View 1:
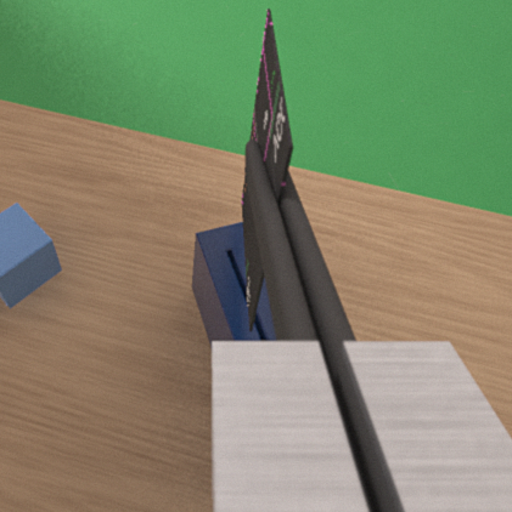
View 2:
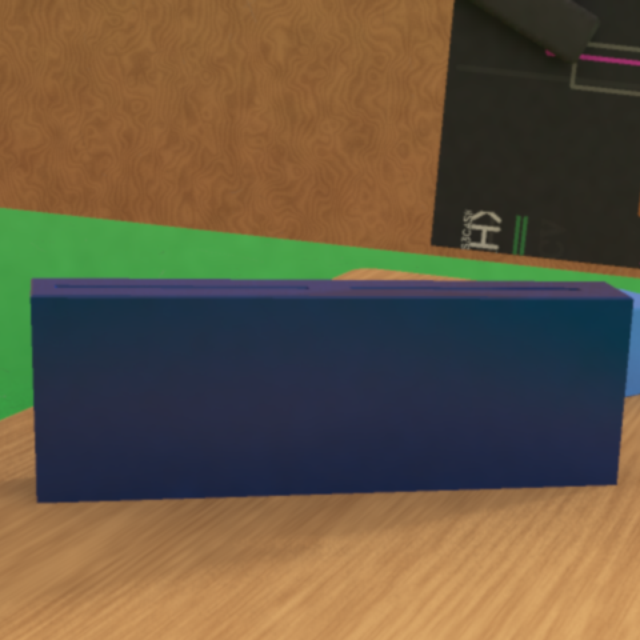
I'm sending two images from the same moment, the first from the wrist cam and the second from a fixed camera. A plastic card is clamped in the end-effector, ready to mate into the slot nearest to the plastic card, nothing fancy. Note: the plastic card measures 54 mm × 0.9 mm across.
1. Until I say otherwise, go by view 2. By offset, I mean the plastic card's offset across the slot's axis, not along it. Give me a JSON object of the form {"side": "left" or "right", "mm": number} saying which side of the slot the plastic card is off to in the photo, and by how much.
{"side": "right", "mm": 17.5}
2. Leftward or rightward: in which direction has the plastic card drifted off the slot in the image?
Rightward
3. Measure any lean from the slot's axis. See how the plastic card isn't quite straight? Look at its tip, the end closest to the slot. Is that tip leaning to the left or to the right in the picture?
Left
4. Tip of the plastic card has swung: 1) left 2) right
1
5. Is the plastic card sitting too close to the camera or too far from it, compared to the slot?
Too far
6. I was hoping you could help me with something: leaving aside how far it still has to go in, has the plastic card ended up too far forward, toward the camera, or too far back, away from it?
back
